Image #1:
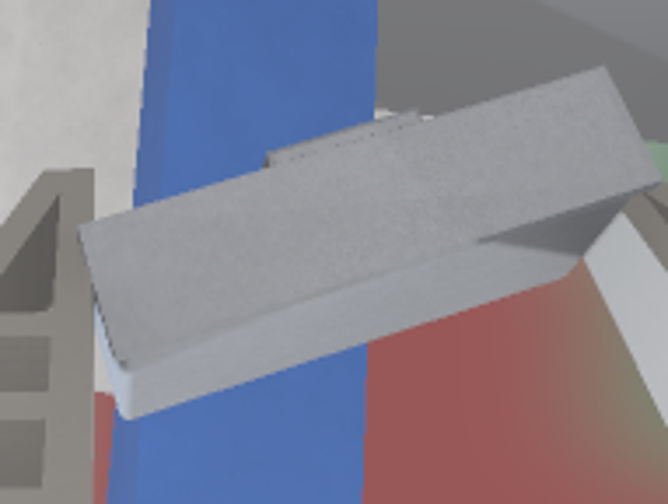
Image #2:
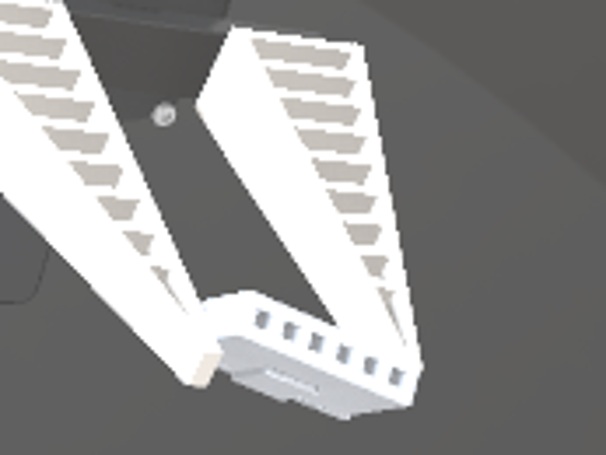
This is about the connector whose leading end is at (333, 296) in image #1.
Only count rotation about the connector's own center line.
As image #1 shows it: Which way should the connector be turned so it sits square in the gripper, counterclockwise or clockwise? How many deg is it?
16° clockwise

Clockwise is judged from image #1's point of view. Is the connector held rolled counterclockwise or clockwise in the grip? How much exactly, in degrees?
16° counterclockwise
